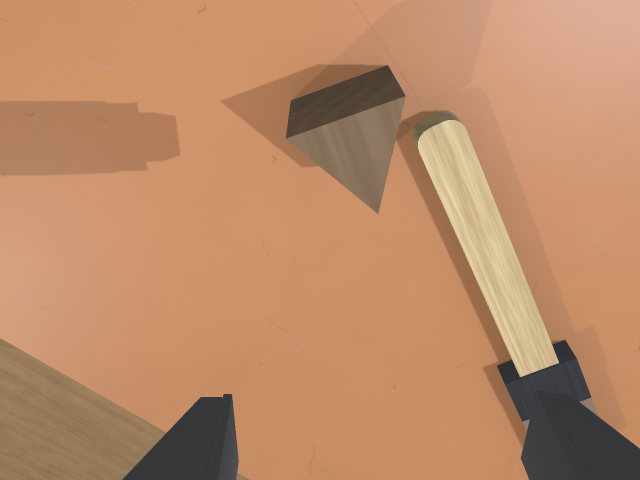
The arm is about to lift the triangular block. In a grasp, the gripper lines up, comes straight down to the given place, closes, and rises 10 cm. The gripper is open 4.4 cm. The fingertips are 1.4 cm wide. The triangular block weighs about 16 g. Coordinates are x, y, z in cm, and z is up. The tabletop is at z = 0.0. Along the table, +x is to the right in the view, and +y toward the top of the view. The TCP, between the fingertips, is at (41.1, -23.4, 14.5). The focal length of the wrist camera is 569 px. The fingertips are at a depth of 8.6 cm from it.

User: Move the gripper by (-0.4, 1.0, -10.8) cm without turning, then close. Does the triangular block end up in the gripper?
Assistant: Yes

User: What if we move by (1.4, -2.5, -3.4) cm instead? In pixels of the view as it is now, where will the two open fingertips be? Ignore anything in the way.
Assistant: (322, 391) and (518, 389)

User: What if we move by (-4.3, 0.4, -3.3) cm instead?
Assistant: (35, 285) and (258, 283)
